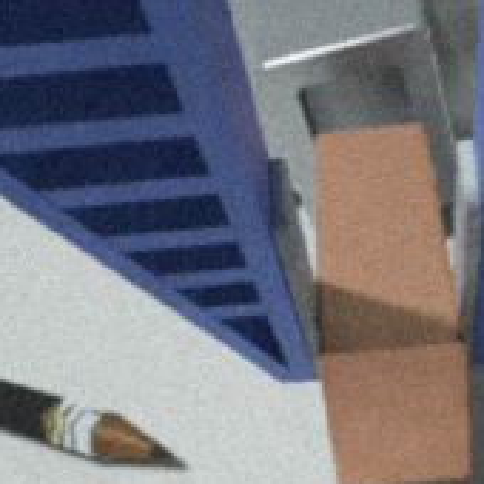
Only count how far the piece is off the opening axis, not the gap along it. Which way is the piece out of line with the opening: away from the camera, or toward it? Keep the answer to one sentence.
It is out of line toward the camera.

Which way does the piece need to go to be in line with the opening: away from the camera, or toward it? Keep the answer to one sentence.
It needs to go away from the camera.

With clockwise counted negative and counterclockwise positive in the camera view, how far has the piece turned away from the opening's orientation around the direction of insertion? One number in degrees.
-10°

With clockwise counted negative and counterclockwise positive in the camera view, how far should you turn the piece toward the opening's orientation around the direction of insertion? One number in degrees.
+10°

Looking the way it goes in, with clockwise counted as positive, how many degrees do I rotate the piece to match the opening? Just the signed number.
-10

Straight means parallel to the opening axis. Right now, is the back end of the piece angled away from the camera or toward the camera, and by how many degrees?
Toward the camera, 3 degrees
